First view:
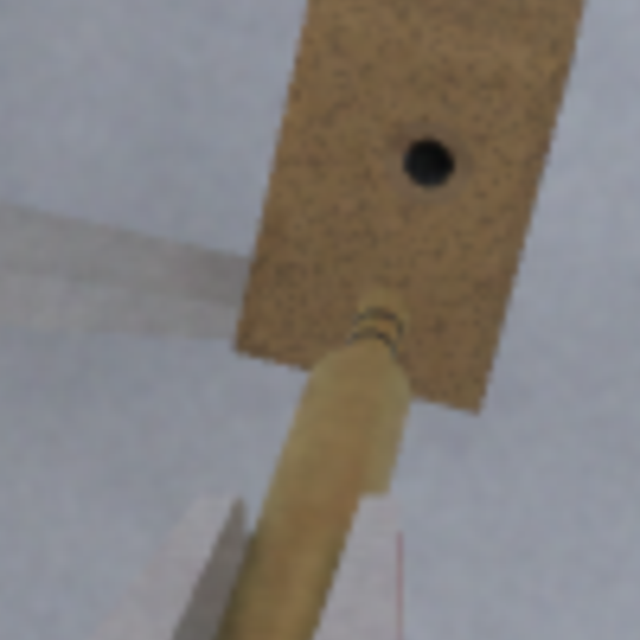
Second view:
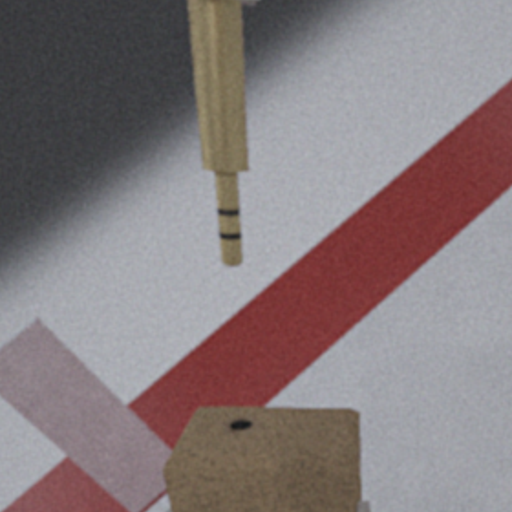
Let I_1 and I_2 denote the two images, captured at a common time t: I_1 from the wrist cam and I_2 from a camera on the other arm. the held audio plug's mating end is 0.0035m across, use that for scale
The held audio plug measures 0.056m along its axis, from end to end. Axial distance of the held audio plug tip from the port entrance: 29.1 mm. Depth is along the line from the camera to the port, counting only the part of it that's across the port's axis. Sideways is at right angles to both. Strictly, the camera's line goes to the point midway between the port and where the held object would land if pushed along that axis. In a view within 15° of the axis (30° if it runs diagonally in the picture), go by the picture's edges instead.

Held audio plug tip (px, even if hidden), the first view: (384, 308)
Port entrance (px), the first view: (428, 163)
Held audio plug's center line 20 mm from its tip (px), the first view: (345, 435)
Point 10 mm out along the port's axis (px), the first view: (414, 199)
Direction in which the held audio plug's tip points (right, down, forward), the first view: [-0.01, -0.43, 0.90]
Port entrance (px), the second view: (241, 425)
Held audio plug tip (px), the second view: (232, 264)
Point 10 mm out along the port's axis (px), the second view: (234, 375)
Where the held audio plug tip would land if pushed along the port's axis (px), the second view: (252, 423)
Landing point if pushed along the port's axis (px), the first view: (429, 186)
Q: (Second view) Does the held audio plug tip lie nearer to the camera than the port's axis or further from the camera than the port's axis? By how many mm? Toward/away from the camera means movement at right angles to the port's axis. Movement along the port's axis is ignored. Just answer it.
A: 0 mm
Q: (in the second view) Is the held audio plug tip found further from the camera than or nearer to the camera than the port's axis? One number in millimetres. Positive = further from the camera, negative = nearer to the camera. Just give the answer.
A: 0
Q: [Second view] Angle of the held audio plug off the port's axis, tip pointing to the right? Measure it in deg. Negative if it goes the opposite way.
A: -3
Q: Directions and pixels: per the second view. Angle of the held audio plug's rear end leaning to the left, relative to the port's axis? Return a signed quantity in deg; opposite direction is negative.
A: -3
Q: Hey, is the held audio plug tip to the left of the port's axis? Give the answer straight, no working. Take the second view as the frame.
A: No
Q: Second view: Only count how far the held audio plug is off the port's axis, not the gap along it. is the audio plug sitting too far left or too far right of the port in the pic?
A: too far right
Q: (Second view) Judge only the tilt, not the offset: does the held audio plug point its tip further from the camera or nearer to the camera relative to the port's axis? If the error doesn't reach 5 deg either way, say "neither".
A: neither
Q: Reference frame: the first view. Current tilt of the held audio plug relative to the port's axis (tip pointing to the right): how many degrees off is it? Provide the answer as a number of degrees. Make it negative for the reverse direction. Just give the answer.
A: -1
